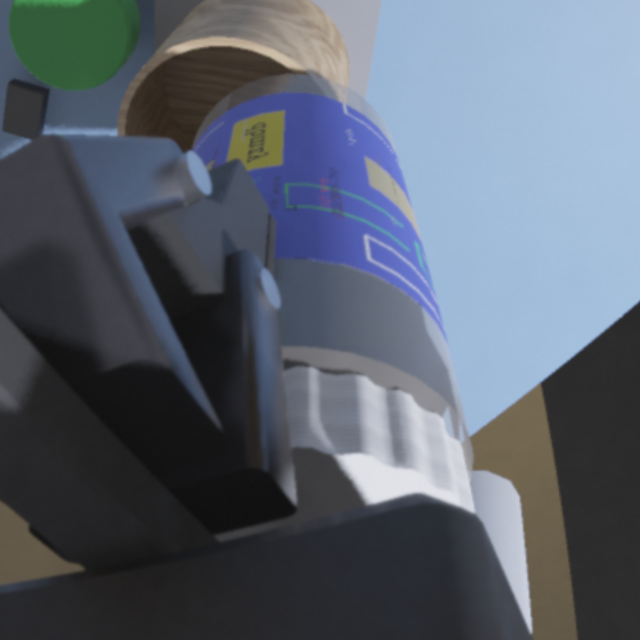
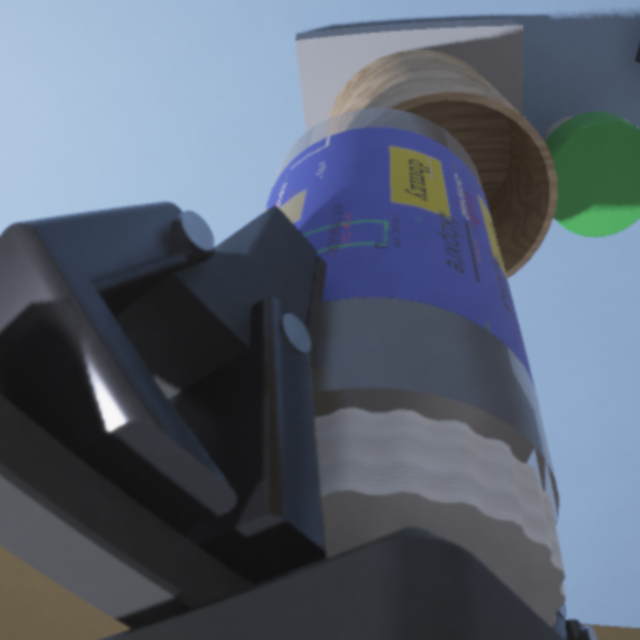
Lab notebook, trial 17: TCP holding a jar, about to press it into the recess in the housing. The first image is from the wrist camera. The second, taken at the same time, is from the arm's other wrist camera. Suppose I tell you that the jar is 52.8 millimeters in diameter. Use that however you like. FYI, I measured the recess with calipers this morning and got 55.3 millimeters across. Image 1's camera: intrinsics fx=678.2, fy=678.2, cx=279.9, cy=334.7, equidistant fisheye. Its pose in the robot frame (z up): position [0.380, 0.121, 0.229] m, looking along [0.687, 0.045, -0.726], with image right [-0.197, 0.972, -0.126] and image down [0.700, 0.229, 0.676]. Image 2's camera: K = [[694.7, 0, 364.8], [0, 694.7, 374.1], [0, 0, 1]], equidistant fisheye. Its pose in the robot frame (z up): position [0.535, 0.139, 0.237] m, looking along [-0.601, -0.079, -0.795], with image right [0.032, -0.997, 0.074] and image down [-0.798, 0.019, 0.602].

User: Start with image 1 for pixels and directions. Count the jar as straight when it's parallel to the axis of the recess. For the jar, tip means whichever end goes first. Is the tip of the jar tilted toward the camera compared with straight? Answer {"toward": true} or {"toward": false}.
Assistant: {"toward": false}
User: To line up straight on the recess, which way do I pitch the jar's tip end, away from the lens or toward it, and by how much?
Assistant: Toward the lens, 4.1°
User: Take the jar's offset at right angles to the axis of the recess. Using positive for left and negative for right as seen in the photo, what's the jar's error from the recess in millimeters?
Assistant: -19 mm
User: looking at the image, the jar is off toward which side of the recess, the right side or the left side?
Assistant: the right side
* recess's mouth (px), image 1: (225, 145)
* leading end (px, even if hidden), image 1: (293, 168)
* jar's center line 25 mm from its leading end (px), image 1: (293, 217)
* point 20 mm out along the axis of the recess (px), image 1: (209, 183)
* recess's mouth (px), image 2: (447, 203)
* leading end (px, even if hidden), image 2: (377, 204)
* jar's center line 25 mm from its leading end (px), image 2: (376, 254)
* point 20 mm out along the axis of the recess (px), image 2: (462, 236)
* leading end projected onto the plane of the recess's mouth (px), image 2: (376, 200)
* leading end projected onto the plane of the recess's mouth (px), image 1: (294, 163)
